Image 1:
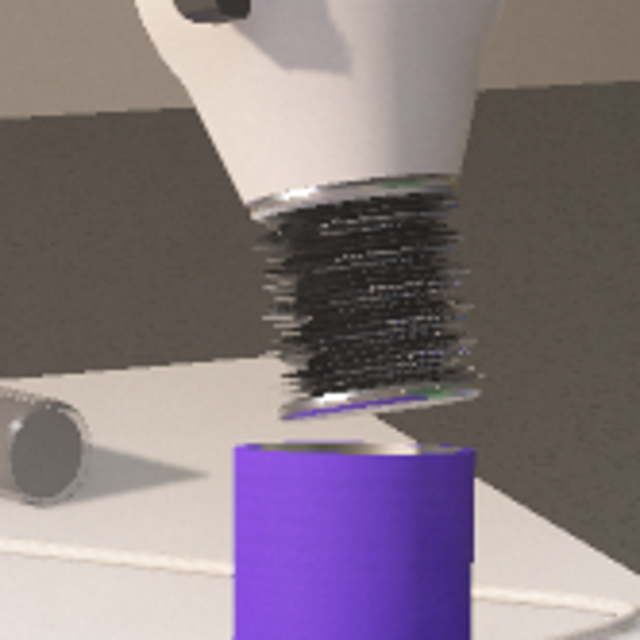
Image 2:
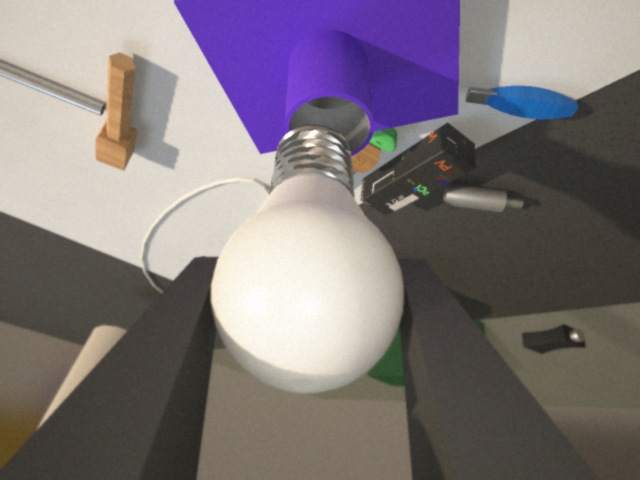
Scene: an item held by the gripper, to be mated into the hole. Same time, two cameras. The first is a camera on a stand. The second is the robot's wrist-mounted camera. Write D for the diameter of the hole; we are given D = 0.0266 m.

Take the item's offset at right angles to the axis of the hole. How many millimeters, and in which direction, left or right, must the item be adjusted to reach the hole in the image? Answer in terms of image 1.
3 mm, left
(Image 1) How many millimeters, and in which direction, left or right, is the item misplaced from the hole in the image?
3 mm, right
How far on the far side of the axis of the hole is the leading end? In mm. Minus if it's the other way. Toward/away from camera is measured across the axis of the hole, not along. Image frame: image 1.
-8
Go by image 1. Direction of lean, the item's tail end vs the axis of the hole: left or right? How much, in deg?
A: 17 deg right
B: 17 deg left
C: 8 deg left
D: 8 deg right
C
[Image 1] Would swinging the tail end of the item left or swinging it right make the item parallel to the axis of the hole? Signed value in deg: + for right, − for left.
8
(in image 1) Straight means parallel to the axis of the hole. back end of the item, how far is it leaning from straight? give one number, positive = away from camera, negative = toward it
+4°
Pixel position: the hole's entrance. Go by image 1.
(354, 448)
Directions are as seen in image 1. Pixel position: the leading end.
(380, 409)
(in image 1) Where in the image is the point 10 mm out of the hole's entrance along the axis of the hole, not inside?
(355, 365)
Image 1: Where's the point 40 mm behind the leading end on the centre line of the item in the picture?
(336, 71)
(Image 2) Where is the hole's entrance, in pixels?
(329, 129)
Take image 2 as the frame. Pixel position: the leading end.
(313, 155)
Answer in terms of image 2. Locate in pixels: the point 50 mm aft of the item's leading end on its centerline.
(308, 276)
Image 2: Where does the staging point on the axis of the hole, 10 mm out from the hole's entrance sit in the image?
(329, 152)
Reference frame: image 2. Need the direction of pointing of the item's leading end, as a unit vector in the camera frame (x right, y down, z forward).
[0.02, -0.74, 0.67]
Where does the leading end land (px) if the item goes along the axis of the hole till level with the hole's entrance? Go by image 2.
(313, 144)
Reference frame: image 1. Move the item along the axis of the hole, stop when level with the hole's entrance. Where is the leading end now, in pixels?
(379, 452)
